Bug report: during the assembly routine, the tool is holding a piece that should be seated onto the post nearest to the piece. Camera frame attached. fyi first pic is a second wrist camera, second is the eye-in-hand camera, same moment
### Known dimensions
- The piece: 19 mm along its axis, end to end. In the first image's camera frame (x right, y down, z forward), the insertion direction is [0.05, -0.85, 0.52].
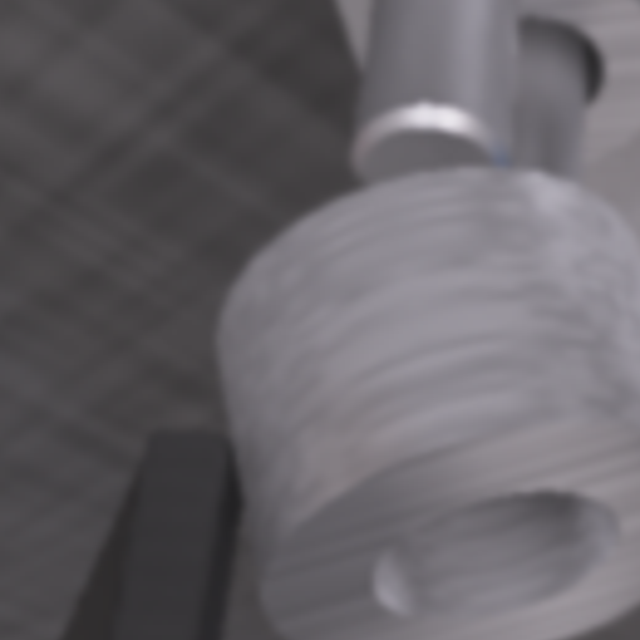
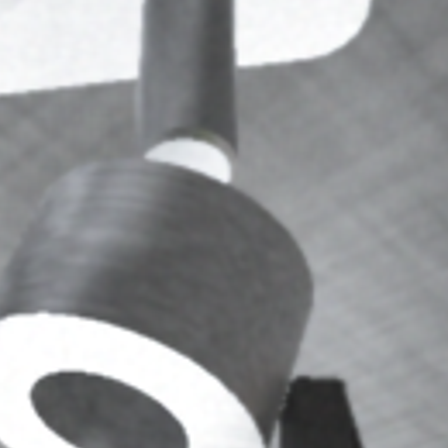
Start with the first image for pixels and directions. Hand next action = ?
Swing the piece's tail end 16° to the left, pivoting on its leading end. Then push it straight on.
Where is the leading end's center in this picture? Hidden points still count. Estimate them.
(433, 317)
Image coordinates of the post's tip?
(429, 174)
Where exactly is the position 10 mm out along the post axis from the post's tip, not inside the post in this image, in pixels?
(420, 280)
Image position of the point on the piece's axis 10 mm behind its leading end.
(465, 436)
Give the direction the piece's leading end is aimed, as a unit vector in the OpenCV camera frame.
[-0.23, -0.84, 0.49]
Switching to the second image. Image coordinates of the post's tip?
(184, 173)
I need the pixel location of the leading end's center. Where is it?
(171, 268)
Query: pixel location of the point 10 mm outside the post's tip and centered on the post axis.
(182, 244)
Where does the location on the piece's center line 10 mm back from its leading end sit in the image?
(140, 344)
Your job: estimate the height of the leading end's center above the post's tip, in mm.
13
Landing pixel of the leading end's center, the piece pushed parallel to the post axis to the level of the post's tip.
(174, 172)
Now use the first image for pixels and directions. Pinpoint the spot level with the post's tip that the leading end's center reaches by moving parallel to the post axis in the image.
(445, 174)
